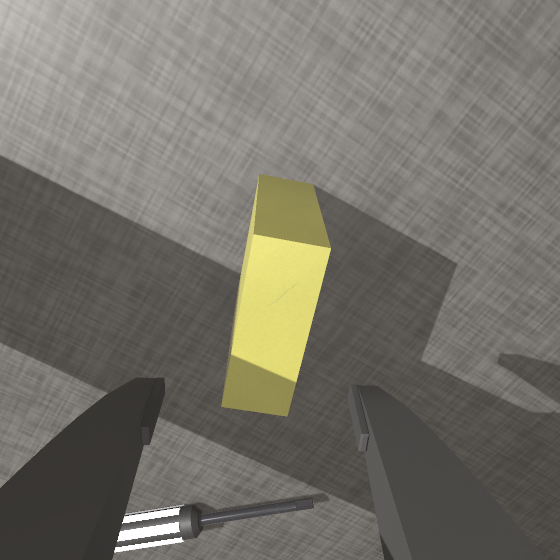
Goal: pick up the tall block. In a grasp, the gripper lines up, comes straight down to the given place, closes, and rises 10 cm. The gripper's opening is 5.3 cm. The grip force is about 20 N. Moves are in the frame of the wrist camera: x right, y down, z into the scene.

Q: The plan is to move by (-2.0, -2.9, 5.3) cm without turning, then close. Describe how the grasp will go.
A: A finger hits the tall block on the way in.

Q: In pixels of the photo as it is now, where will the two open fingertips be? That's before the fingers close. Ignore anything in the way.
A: (144, 284) and (279, 289)

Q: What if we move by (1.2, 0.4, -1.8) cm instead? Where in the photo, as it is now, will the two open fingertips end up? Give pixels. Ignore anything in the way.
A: (194, 417) and (403, 424)

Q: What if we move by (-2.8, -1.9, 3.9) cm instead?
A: (112, 311) and (258, 317)

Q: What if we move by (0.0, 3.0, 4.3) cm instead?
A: (191, 440) and (332, 445)

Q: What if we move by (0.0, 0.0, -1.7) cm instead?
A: (150, 398) and (357, 405)

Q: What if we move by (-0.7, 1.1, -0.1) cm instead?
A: (140, 424) and (324, 430)

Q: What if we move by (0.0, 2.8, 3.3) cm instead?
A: (186, 445) and (336, 450)

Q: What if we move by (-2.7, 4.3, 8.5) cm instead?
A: (148, 441) and (264, 444)

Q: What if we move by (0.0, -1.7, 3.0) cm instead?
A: (185, 318) and (338, 324)
